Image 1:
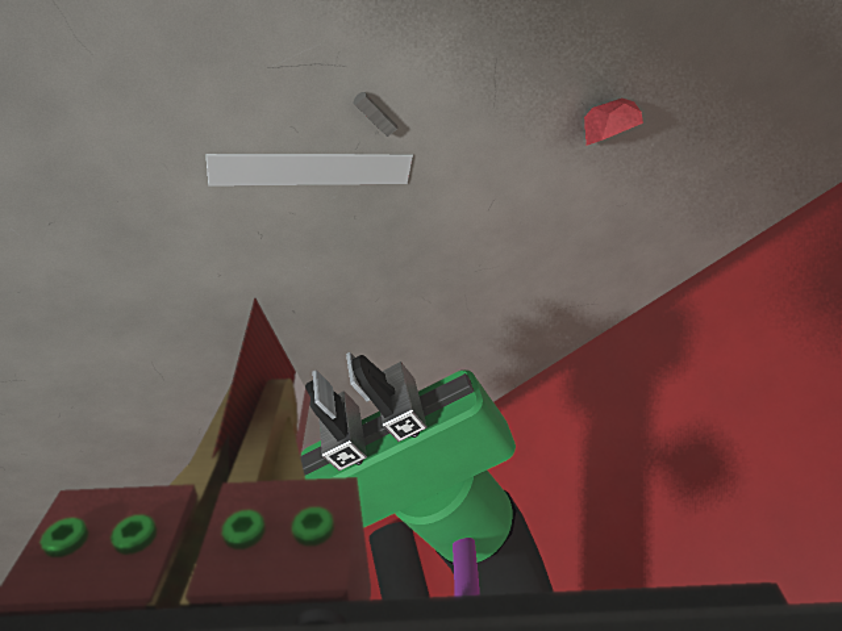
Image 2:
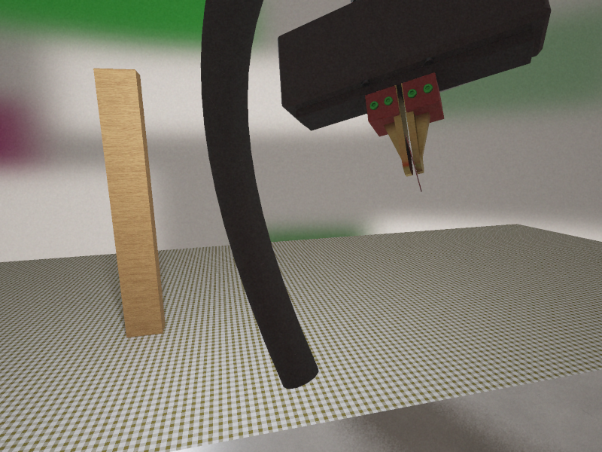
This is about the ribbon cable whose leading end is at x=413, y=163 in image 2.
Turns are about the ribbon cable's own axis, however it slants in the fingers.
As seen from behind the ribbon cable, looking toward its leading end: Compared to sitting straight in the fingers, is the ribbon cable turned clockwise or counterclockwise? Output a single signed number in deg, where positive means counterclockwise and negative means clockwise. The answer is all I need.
-4
